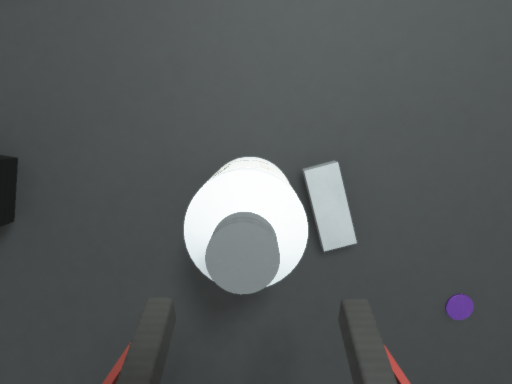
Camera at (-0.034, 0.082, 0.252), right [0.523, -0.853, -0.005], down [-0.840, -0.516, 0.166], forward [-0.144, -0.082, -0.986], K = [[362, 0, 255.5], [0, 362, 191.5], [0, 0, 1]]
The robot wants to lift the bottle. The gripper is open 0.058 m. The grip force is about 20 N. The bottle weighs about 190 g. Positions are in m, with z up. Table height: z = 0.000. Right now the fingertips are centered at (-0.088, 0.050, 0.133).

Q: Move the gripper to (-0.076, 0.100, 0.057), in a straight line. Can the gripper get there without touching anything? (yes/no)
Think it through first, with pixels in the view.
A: Path of the gripper's tip: (257, 309) to (189, 179)
Height above the table: 0.133 m to 0.057 m
After 0.041 m, a finger hits the bottle at (286, 246).
Answer: no

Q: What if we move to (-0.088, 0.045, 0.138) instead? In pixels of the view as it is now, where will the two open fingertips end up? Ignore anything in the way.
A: (183, 322) and (353, 323)

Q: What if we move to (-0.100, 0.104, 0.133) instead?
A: (22, 260) and (189, 261)

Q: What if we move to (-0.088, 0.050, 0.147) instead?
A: (164, 331) and (349, 332)

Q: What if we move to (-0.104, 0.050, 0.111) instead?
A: (167, 314) and (306, 315)

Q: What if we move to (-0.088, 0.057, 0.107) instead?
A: (172, 270) and (310, 271)

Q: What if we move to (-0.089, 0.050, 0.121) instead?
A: (179, 297) and (330, 298)

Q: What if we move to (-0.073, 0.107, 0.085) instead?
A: (104, 173) and (229, 174)
